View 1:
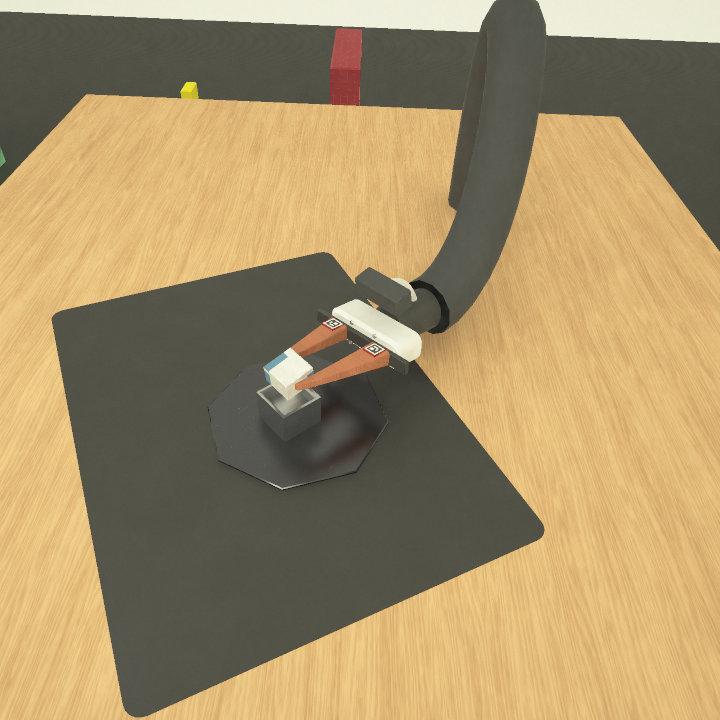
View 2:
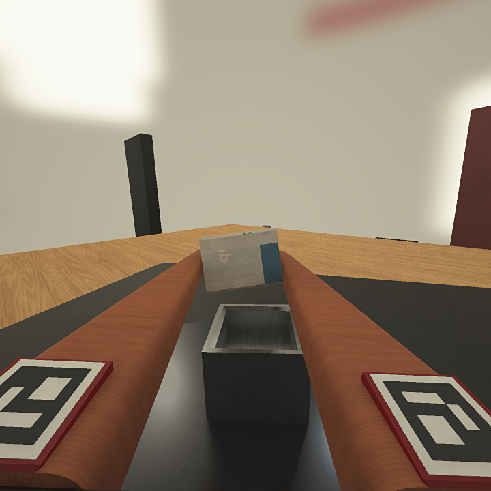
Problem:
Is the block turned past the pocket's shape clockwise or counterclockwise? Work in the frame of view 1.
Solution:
counterclockwise
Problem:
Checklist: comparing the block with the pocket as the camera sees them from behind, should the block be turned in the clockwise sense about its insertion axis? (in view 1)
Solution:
Yes
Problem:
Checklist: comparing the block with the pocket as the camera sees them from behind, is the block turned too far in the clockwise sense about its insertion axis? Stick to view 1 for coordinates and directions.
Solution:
No
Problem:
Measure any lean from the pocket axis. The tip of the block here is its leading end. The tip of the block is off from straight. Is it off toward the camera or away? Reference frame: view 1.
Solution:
away
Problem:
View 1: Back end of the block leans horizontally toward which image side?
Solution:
Left
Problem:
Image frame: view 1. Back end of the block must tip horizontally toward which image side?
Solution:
Right
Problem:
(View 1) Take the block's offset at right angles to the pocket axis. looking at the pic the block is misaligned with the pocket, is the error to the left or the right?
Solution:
to the right
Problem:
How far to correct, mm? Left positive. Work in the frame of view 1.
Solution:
2.6 mm
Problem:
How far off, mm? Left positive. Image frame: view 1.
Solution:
-2.6 mm
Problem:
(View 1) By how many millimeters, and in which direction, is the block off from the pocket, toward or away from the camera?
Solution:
4.5 mm toward the camera
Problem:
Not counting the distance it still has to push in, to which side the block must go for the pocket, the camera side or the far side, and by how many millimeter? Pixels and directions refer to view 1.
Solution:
To the far side, 4.5 mm.
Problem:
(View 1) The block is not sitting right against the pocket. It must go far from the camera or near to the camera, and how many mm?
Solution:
Far from the camera, by 4.5 mm.
